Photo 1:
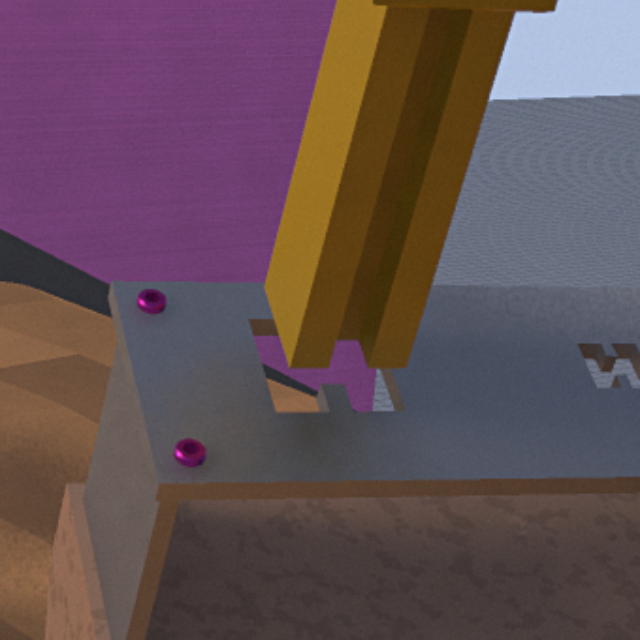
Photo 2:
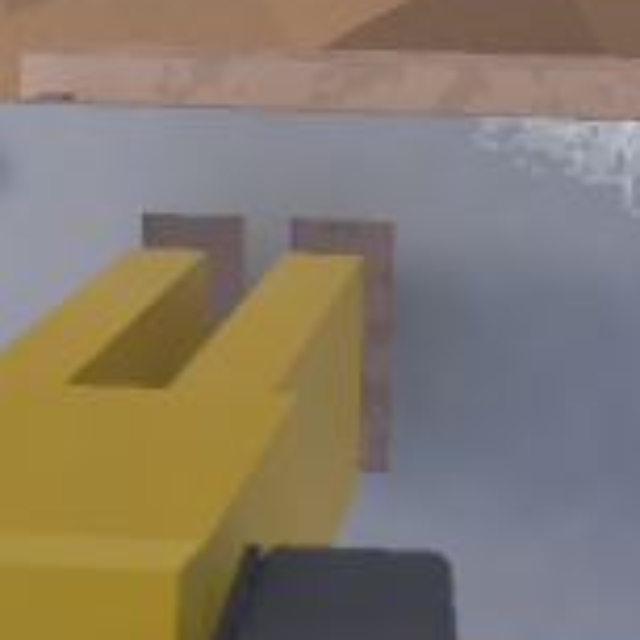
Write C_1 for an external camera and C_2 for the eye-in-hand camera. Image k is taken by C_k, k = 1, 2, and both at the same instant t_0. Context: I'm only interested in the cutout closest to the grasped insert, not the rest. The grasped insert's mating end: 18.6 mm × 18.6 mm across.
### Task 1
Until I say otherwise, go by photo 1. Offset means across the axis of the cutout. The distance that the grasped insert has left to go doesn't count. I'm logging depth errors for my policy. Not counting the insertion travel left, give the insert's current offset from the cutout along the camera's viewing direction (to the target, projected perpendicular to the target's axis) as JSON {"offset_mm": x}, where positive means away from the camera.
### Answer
{"offset_mm": -1}
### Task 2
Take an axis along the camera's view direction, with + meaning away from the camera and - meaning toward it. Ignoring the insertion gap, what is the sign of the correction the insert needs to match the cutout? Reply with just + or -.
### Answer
+
